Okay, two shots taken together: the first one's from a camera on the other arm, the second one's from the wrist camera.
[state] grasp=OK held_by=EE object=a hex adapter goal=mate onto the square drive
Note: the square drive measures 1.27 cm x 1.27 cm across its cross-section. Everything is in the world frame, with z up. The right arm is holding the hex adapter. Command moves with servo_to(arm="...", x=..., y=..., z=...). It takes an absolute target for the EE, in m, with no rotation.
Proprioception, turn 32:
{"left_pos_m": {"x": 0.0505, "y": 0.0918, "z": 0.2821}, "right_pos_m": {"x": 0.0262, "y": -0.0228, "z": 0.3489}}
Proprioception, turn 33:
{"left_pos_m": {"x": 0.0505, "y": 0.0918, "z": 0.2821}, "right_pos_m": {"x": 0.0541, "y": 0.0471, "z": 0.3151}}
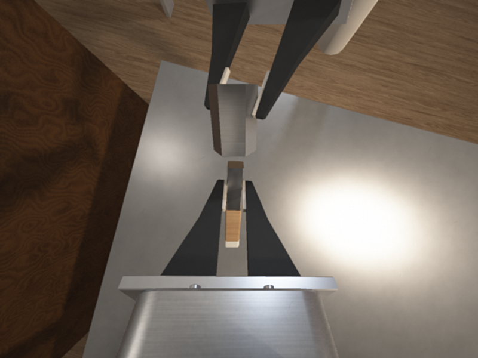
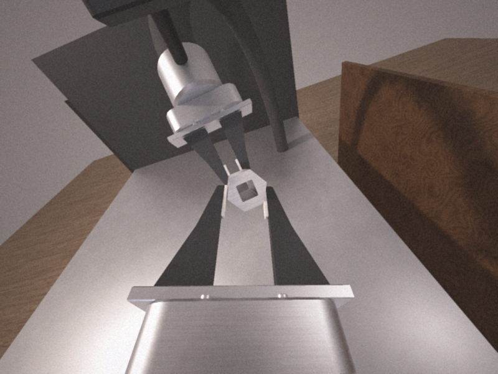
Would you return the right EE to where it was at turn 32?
servo_to(arm="right", x=0.0262, y=-0.0228, z=0.3489)
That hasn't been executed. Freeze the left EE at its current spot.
servo_to(arm="left", x=0.0505, y=0.0918, z=0.2821)
